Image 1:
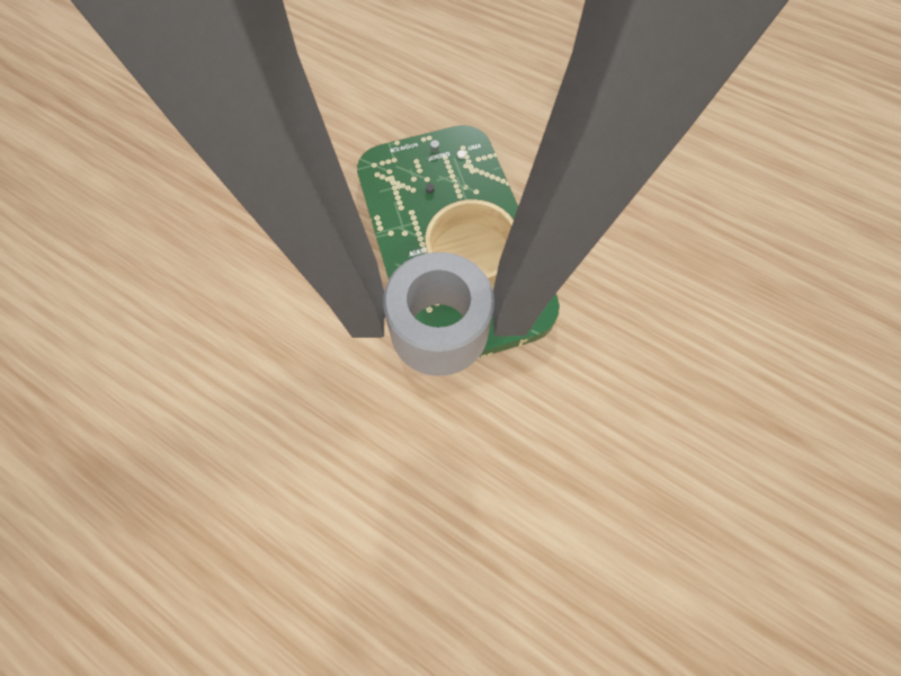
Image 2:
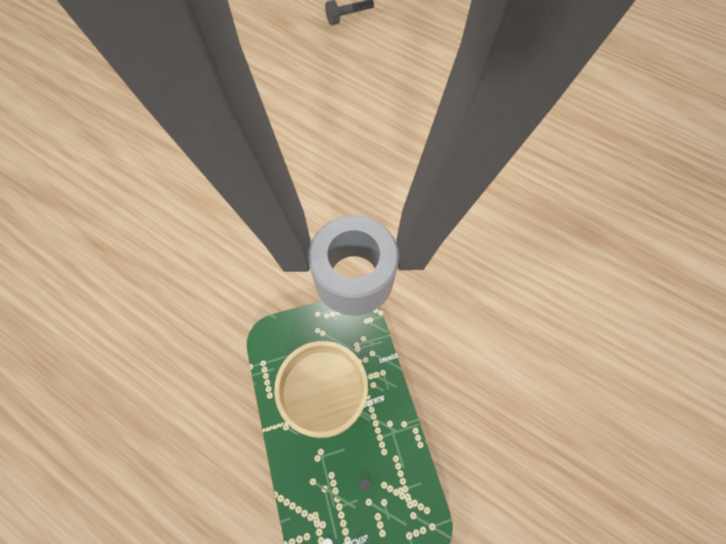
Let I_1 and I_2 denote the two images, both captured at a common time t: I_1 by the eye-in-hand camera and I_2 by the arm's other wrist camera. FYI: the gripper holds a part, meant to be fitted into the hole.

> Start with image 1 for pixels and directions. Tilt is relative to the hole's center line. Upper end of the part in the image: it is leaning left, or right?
right
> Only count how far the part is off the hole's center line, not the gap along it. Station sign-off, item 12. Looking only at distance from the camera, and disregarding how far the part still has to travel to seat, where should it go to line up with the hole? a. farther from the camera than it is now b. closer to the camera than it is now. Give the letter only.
a
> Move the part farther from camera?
Yes
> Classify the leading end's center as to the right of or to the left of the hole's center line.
Left
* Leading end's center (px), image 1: [439, 329]
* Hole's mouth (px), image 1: [472, 238]
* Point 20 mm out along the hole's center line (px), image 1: [474, 200]
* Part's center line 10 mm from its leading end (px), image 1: [439, 314]
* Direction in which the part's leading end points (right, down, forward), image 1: [-0.02, 0.39, 0.92]
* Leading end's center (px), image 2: [354, 277]
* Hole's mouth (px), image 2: [321, 386]
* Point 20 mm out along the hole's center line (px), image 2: [318, 377]
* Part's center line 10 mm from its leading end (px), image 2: [353, 266]
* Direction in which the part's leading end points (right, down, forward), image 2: [-0.02, 0.39, 0.92]
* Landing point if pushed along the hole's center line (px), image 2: [353, 286]
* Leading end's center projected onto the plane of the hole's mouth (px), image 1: [440, 340]
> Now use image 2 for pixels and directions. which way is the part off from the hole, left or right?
right
